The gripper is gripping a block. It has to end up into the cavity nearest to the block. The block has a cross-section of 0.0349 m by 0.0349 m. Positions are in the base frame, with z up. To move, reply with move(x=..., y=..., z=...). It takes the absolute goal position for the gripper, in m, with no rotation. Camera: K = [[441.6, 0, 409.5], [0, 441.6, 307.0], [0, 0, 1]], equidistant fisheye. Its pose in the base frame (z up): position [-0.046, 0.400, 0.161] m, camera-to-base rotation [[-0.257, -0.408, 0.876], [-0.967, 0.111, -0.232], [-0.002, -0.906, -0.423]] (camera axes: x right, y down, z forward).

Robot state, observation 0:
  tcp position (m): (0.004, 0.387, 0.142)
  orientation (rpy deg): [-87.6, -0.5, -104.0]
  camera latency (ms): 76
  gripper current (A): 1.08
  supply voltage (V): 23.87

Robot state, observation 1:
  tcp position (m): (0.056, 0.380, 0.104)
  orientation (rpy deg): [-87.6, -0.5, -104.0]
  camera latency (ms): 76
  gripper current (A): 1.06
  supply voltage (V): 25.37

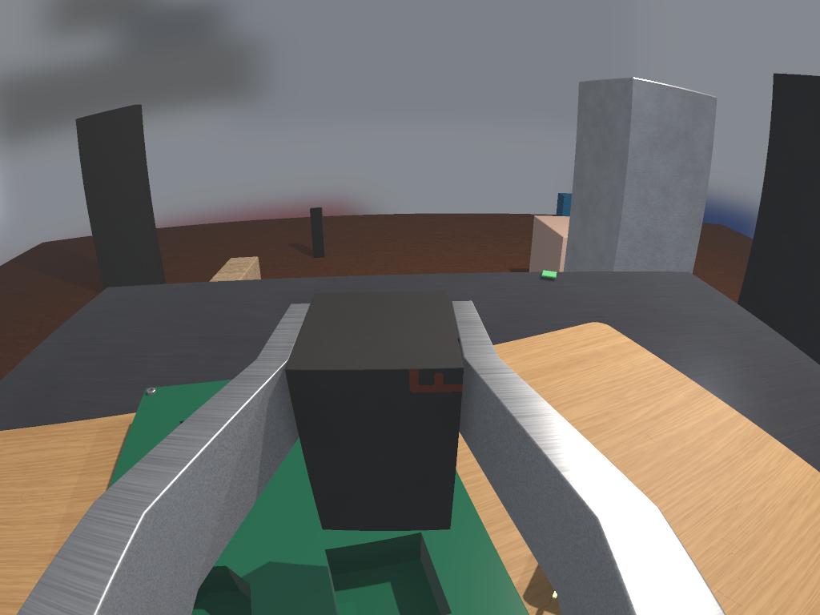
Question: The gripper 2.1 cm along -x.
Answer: move(x=0.035, y=0.380, z=0.104)

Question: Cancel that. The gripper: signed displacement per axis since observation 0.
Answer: (0.052, -0.007, -0.038)
